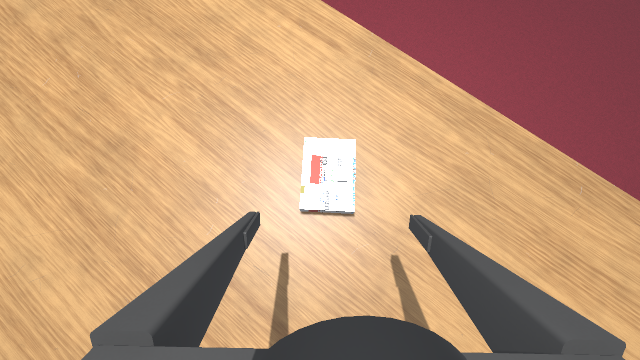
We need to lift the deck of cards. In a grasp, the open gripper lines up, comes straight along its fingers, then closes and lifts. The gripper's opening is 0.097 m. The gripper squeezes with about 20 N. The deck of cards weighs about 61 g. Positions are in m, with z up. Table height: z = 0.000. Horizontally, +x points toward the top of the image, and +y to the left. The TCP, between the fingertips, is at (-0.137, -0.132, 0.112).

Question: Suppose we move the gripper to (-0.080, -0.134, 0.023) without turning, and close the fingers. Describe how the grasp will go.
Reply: The fingers miss it, and close on air.
